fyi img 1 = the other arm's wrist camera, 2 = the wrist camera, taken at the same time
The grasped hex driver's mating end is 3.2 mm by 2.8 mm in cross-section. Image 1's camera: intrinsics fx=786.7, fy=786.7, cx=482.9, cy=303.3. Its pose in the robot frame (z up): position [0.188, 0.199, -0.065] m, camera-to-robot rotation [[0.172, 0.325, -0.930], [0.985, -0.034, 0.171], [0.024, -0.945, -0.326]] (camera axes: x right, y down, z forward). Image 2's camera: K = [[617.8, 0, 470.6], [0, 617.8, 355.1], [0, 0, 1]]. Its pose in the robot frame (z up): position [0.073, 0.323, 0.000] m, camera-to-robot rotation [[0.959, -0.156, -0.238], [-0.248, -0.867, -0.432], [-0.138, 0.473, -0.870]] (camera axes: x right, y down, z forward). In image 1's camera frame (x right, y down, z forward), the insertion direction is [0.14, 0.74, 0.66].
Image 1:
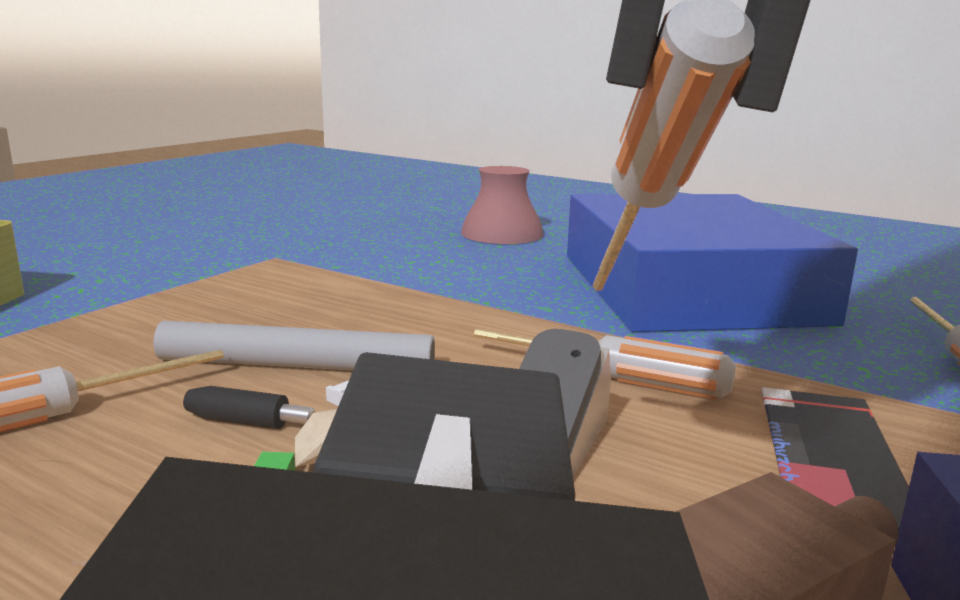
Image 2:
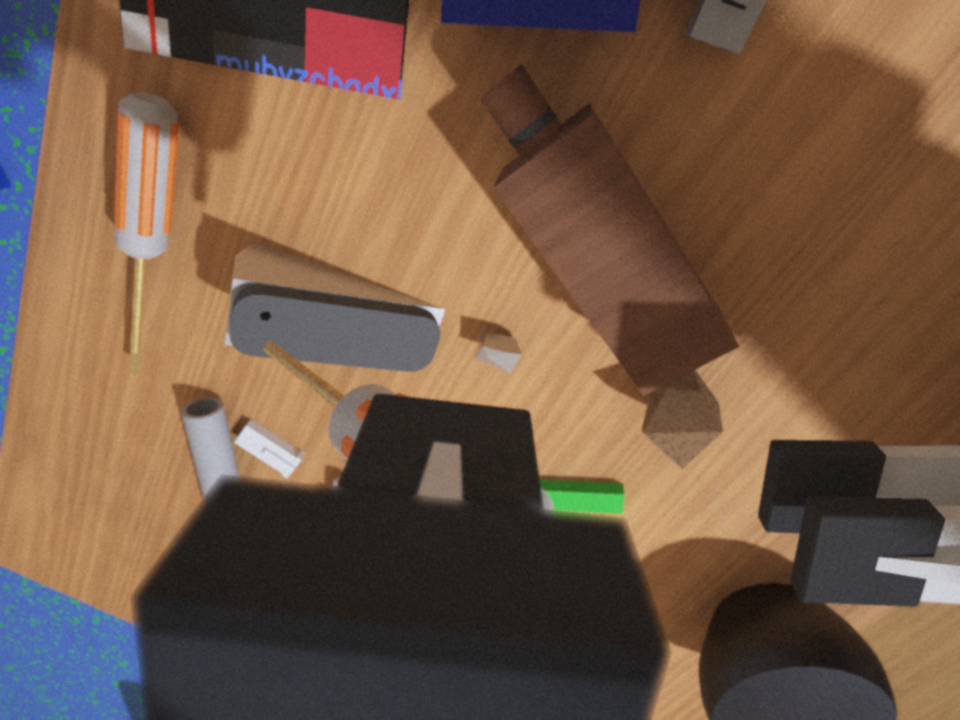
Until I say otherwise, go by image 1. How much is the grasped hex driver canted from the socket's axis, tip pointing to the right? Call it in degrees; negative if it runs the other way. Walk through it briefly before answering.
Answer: Tip at (597, 286)
50 mm back along its center line: (642, 186)
If it were straight, that would be at (589, 129)
The difference has a component of 46.2 px to the right
At about 4.36 px/mm, that's 46.2 / 4.36 = 10.6 mm
Its rear end leans asin(10.6 / 50) = 12° that way, so its tip points to the left
So: -12
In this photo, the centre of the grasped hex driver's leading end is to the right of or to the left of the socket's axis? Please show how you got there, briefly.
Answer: Tip at (597, 286), socket at (575, 353)
Gap along the axis ≈ 28.7 mm
Pushed straight in, it lands at (601, 356)
Its miss has a component of 25.4 px to the right
Scale that way ≈ 3.27 px/mm
Offset = 25.4 / 3.27 = 7.8 mm
So: Right
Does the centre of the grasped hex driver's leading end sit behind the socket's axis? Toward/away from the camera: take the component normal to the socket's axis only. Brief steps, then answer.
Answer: Image 1: tip at (597, 286), socket at (575, 353)
Image 2: tip at (268, 347), socket at (265, 316)
Let g be the gap along the axis, d the offset away from image 1's camera, and s the offset to the right in image 1
s ≈ 7.8 mm
In image 1 it looks 18.3 mm out along the axis: 0.7 g + 0.72 d - 0.02 s = 18.3
In image 2 it looks 0.8 mm across the axis (right is positive): -0.98 d - 0.18 s = 0.8
Solving: g = 28.7 mm, d = -2.2 mm
So: No
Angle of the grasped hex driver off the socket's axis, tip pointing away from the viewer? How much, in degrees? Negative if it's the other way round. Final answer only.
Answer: 22
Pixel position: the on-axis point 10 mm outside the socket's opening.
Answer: (573, 330)
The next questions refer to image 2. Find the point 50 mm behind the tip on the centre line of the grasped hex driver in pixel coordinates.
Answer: (358, 416)
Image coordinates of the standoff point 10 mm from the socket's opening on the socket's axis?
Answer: (265, 334)
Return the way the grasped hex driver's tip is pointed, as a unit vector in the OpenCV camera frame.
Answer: [-0.60, -0.28, 0.75]
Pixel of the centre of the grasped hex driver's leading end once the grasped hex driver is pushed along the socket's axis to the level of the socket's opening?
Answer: (267, 292)
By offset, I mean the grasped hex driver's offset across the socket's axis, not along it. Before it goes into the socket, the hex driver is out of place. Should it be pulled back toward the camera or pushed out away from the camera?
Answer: Pushed out
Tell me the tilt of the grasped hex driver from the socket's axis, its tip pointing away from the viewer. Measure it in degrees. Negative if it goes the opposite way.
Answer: 17
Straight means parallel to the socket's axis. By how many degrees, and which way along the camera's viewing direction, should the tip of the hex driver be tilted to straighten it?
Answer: 17° toward the camera
